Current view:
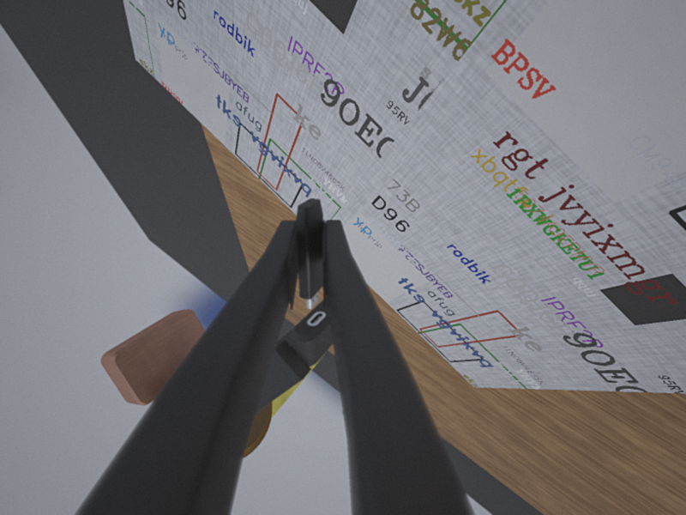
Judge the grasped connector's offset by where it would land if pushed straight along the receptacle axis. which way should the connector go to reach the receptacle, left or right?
right
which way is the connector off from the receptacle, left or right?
left
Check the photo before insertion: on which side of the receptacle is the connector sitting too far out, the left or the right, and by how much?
The left, 1.5 mm
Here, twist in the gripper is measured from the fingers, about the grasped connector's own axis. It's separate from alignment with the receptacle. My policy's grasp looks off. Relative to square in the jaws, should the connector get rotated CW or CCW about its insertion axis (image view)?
CCW
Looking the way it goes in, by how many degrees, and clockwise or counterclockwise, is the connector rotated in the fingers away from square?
It's rotated 24° clockwise away from square.
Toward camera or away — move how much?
1.9 mm away from the camera.
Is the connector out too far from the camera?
No
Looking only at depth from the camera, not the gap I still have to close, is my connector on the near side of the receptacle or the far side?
It's on the near side.
